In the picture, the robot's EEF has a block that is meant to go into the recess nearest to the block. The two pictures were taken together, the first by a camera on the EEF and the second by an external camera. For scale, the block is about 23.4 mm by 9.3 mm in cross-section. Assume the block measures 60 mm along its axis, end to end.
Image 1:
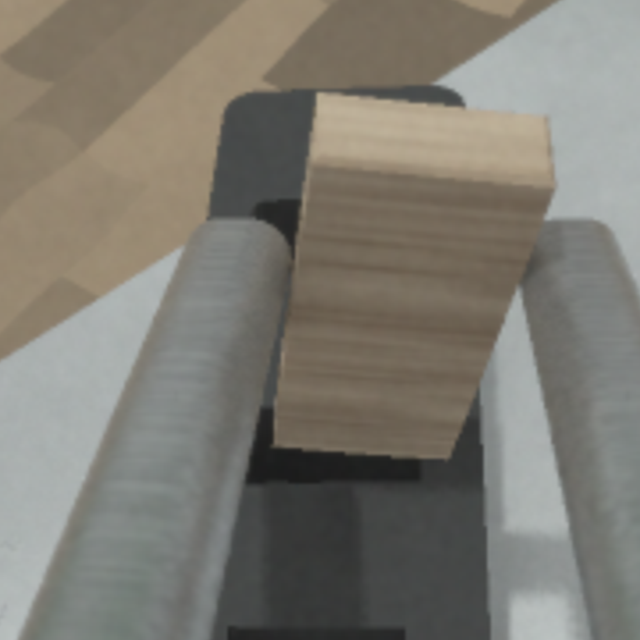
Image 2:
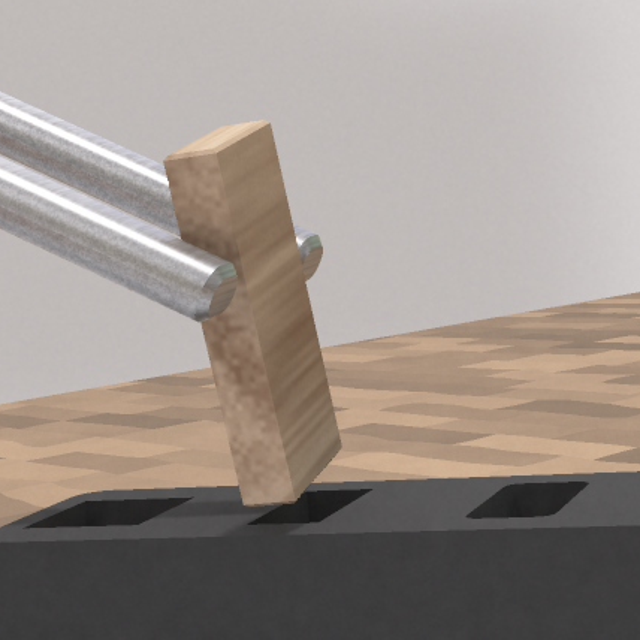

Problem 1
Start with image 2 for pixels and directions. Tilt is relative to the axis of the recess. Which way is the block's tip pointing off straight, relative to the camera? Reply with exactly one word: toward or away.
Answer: away

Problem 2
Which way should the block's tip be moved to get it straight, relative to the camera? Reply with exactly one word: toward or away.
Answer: toward

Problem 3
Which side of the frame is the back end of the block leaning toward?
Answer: Left

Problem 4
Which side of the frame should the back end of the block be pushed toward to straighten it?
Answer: Right

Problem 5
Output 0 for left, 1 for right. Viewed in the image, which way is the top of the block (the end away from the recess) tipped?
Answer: 0

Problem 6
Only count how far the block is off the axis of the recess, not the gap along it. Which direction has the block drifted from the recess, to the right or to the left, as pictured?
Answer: It has drifted to the left.

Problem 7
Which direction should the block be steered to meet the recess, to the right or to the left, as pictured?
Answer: It should be steered to the right.

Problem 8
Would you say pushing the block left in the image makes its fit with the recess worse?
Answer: Yes

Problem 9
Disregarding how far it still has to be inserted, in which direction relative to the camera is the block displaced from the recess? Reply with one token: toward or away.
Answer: toward

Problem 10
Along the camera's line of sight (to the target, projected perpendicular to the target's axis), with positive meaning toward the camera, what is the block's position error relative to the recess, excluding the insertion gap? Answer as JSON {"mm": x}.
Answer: {"mm": 5.1}
